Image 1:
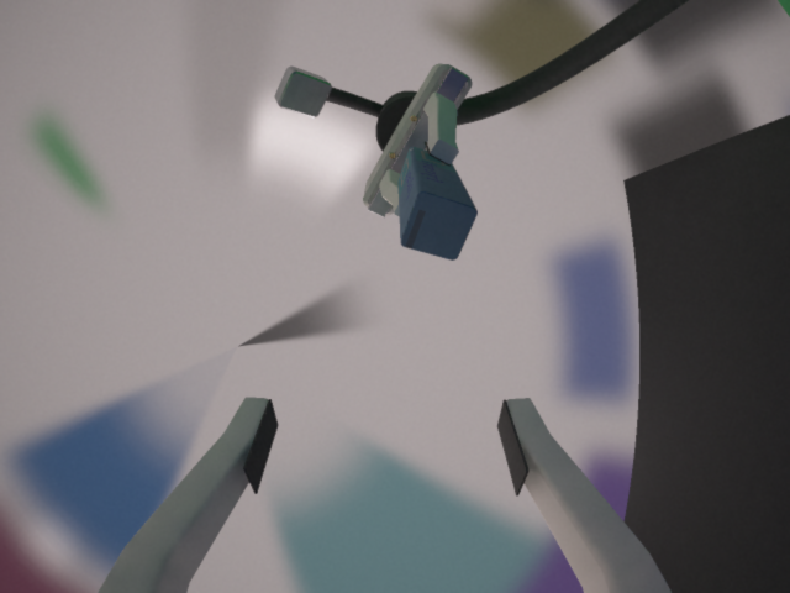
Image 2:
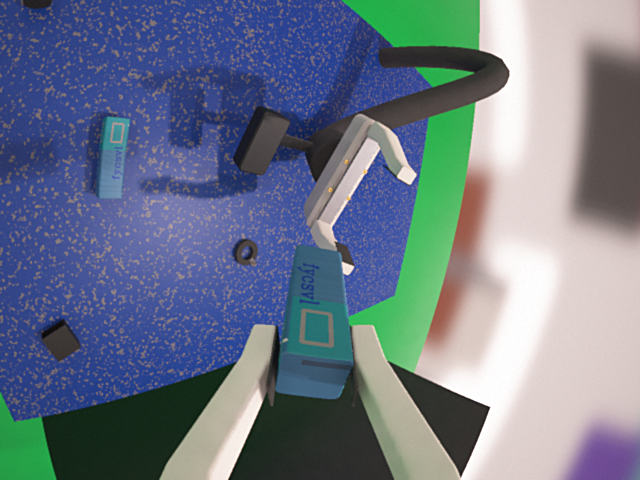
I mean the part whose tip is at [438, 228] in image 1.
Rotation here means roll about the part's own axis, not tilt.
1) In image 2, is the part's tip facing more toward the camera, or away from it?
Away
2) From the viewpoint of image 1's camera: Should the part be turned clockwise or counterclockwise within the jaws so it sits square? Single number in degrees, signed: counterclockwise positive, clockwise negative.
-11
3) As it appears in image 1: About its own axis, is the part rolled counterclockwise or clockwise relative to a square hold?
Counterclockwise
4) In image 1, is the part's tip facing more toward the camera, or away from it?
Toward
